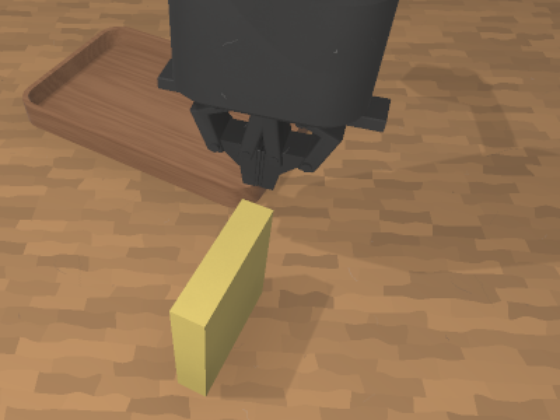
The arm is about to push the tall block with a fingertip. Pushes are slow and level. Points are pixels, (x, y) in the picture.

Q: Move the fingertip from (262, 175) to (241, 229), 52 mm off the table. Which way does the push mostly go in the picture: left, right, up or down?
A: down

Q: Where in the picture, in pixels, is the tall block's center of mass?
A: (223, 300)

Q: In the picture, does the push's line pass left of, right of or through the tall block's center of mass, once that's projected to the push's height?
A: Through it

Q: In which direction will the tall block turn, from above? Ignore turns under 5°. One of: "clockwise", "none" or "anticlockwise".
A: none
